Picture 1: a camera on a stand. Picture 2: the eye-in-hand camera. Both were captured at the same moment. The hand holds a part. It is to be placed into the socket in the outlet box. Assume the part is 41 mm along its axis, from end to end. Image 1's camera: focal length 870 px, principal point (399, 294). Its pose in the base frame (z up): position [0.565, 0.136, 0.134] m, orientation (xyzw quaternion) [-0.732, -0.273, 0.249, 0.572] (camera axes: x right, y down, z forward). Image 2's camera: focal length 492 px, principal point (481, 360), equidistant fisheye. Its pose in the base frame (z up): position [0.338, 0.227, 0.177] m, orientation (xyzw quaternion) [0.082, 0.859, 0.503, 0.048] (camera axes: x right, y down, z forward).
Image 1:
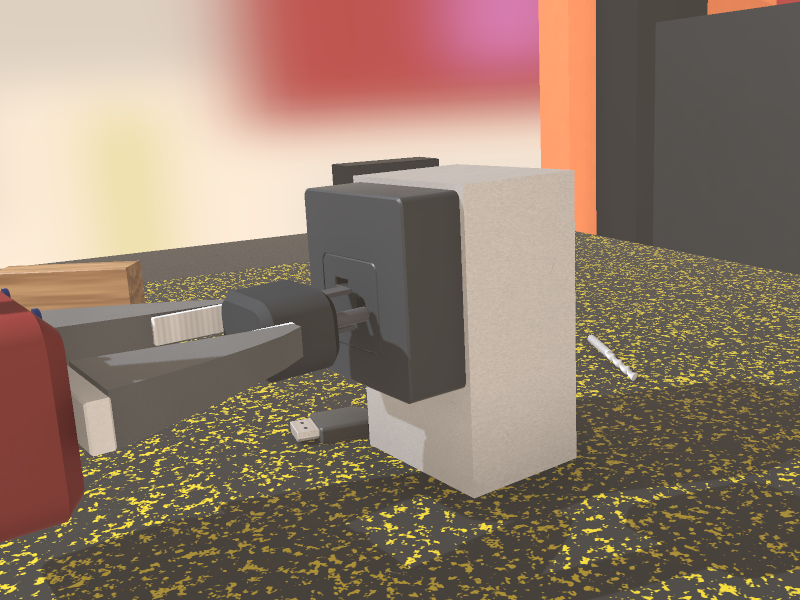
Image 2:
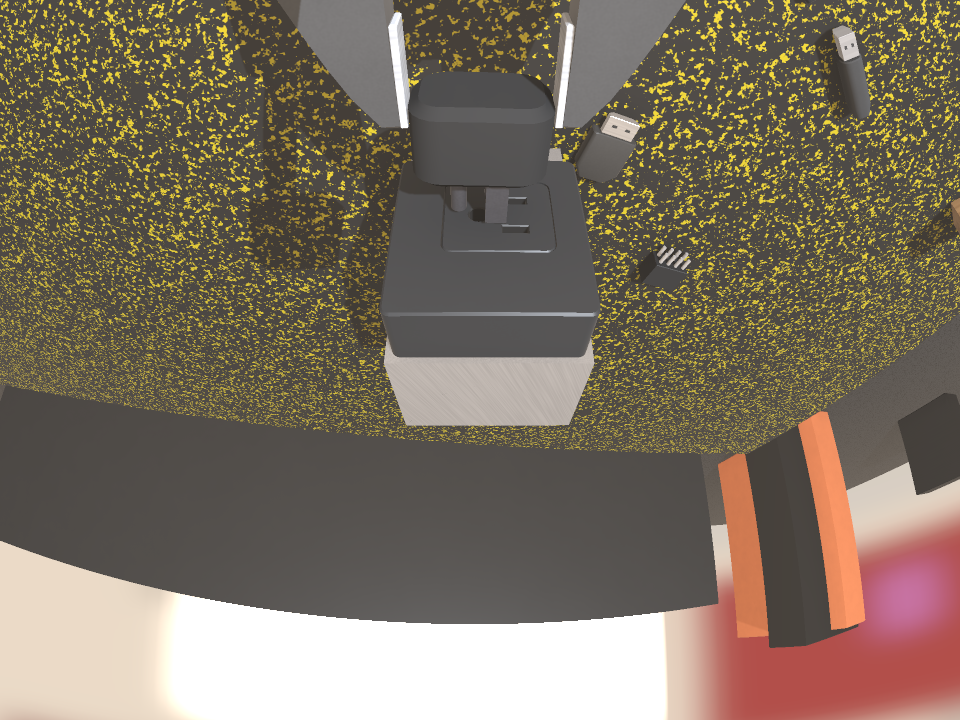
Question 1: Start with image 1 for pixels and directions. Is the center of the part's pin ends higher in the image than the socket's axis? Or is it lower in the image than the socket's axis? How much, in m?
0.003 m lower

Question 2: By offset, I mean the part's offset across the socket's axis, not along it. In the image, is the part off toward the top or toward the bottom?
Bottom

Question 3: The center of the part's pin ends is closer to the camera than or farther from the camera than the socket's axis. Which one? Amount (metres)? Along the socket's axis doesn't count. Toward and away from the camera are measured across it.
0.005 m closer

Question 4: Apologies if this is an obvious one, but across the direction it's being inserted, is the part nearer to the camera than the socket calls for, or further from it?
nearer

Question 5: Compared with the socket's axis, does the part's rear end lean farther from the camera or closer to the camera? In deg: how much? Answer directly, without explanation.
2° farther

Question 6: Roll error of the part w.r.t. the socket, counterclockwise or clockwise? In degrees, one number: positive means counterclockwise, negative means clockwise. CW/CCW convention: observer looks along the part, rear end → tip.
0
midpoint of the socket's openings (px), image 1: (350, 302)
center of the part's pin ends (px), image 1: (357, 310)
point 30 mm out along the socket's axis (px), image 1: (271, 319)
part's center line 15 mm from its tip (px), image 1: (317, 319)
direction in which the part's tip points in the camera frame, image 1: [0.83, -0.19, 0.53]
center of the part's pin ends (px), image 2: (478, 207)
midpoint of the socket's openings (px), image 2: (498, 214)
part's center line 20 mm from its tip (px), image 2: (479, 154)
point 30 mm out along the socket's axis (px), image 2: (500, 133)
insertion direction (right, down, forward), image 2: [0.00, 0.49, 0.87]
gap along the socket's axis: 0.001 m
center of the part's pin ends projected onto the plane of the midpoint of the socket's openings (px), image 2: (478, 211)
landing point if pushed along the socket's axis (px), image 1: (360, 309)
